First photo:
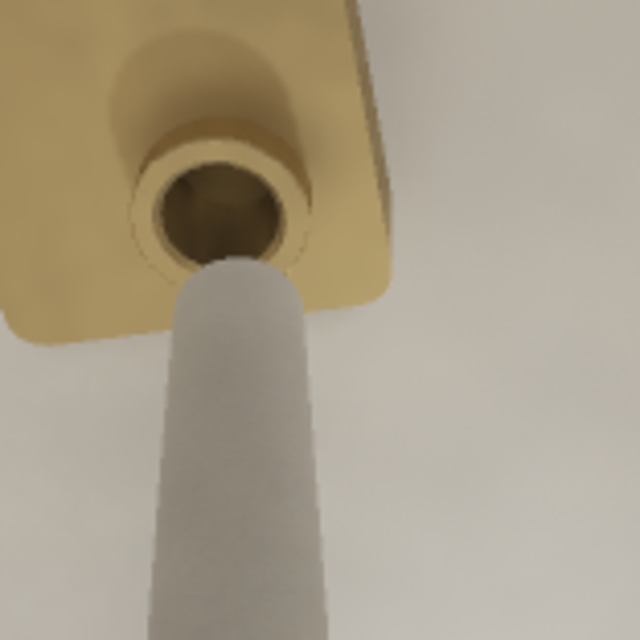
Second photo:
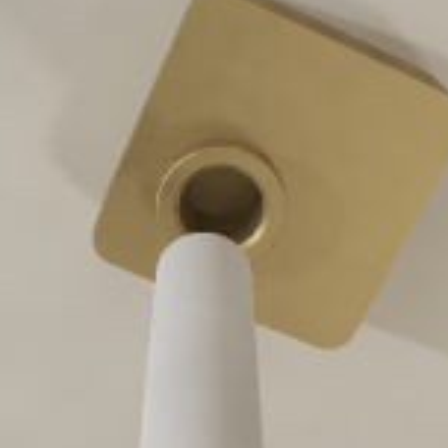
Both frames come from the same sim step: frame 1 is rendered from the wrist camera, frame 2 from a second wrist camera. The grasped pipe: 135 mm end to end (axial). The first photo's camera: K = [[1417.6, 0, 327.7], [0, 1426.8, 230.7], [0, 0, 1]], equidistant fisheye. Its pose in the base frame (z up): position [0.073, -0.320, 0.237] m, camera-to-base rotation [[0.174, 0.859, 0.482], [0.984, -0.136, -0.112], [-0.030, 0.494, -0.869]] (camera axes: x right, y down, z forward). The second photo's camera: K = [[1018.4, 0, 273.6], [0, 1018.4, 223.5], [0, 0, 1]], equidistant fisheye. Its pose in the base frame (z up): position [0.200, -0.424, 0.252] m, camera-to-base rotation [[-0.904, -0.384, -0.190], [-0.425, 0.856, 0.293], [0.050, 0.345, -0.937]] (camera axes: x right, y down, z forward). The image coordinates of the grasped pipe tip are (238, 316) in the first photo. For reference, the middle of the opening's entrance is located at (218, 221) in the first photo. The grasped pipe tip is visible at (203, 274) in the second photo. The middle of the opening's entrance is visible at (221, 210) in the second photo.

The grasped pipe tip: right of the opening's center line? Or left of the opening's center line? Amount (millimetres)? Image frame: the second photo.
3.2 mm left

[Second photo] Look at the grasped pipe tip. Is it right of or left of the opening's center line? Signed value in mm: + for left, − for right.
3.2
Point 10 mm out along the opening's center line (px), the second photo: (221, 226)
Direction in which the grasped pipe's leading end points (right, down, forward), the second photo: [-0.05, -0.44, 0.90]
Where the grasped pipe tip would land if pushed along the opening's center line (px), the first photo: (252, 224)
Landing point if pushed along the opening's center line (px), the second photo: (205, 227)

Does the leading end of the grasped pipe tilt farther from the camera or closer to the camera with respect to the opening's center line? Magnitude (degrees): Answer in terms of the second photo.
6° closer
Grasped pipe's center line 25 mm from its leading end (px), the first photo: (238, 419)
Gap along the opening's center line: 25.1 mm
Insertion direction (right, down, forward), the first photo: [0.03, -0.49, 0.87]

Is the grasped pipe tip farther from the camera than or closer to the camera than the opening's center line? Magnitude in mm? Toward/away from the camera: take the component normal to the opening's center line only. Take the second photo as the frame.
4.0 mm farther

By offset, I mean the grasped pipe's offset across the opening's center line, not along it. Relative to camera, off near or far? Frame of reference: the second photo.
Far
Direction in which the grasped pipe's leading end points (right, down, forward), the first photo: [-0.05, -0.44, 0.90]
